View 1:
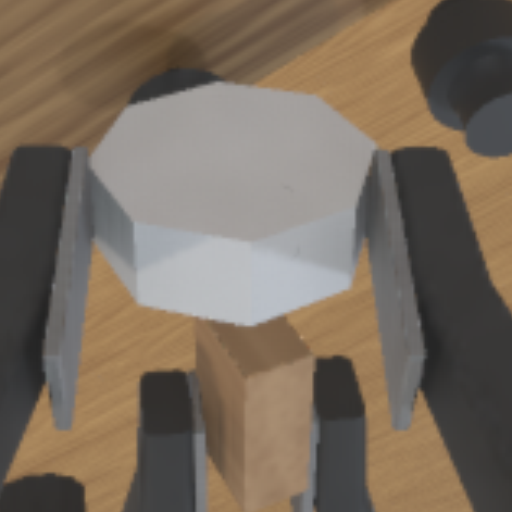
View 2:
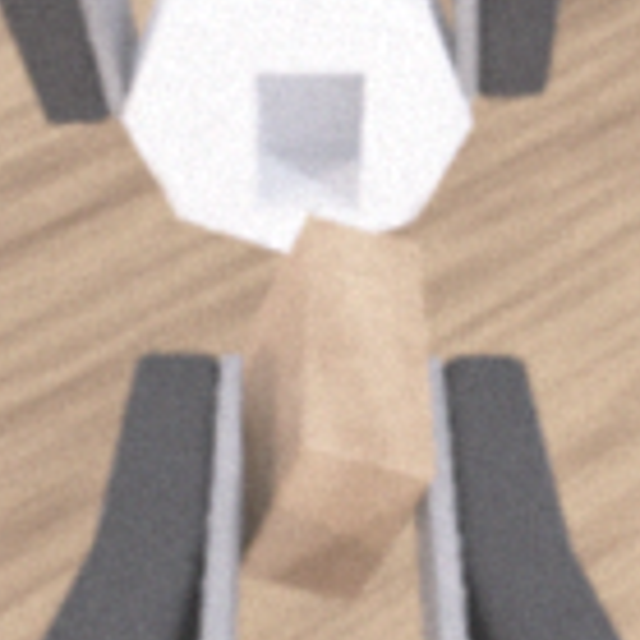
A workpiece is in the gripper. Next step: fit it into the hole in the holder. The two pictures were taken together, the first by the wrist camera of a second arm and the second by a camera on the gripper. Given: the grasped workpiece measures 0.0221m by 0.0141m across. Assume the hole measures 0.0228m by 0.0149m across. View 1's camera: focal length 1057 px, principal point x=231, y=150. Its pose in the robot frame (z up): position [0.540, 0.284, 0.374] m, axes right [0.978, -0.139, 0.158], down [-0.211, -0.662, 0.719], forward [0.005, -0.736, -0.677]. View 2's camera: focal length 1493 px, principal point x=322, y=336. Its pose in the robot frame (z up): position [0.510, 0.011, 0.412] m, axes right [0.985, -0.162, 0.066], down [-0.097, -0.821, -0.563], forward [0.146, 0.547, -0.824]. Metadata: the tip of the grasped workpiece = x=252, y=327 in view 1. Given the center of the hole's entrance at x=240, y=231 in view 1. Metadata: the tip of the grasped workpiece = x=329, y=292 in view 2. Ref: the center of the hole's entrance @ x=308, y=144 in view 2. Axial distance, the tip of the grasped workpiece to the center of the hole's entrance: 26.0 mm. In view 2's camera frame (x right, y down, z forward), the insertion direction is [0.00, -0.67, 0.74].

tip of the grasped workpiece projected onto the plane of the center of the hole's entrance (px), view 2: x=328, y=168
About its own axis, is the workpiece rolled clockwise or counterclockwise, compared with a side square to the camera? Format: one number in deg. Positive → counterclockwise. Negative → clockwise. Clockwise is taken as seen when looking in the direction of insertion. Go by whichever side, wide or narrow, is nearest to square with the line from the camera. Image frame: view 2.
-21
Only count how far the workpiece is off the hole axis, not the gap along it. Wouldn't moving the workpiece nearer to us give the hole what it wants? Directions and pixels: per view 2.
Yes
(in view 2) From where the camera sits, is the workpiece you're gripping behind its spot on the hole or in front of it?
Behind
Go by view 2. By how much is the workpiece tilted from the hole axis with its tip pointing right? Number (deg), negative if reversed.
0
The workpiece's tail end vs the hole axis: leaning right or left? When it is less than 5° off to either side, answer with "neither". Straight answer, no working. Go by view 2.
neither
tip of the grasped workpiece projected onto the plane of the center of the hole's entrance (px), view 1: x=253, y=216
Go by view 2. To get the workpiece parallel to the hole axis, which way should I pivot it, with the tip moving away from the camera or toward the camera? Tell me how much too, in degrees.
0°
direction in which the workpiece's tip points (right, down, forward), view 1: [0.00, -0.84, -0.55]
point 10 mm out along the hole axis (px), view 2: x=307, y=189
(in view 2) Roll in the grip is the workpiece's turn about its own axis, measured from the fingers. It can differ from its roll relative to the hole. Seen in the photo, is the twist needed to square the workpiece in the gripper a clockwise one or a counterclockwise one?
It's a counterclockwise twist.
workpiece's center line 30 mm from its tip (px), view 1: x=251, y=438
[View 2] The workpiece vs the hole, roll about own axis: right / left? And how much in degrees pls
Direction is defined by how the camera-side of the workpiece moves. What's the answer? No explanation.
right, 20°
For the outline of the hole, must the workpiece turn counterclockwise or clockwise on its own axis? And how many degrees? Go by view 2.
counterclockwise, 20°
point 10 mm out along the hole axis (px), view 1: x=240, y=276
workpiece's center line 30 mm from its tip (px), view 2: x=331, y=473
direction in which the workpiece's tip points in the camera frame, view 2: [0.00, -0.67, 0.74]
